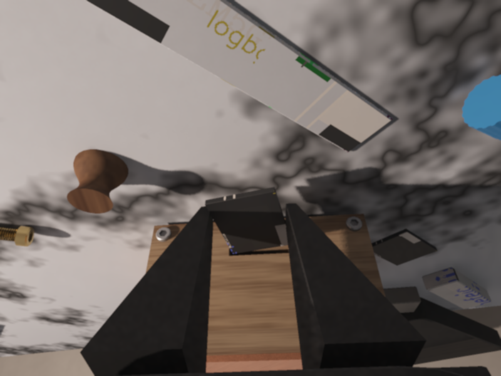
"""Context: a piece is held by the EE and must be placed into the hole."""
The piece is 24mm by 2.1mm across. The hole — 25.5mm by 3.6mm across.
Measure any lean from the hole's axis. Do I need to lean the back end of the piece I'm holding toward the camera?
Yes.
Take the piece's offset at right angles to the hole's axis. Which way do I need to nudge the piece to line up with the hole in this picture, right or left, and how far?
Left, 1.5 mm
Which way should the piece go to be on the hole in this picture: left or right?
left
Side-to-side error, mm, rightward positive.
1.5 mm
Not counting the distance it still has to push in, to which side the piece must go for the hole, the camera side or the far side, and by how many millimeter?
To the far side, 3.8 mm.
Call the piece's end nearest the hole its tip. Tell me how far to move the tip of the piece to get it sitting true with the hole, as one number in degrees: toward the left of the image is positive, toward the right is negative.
10°
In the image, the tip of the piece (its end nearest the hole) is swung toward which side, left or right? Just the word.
right
